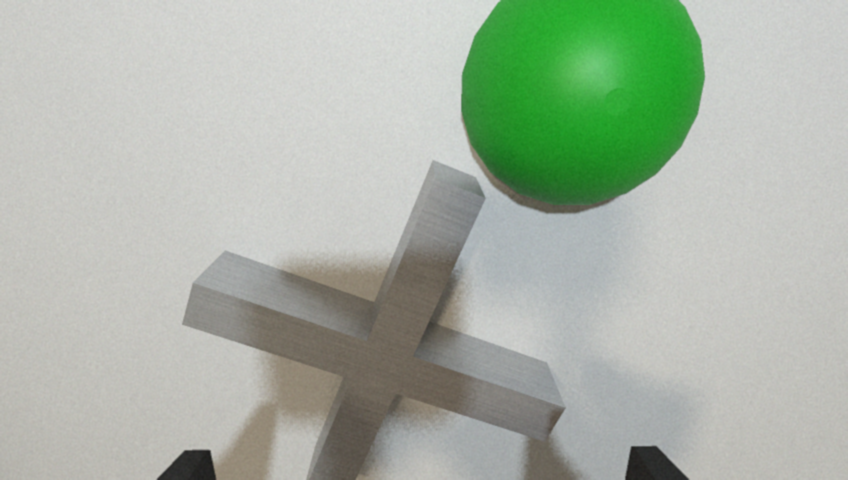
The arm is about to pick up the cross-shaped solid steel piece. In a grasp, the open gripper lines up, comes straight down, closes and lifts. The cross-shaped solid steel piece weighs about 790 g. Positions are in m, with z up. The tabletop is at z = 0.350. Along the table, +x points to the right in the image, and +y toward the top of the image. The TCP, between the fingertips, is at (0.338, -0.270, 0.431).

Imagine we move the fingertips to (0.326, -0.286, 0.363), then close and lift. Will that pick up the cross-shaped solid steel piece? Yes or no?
Yes
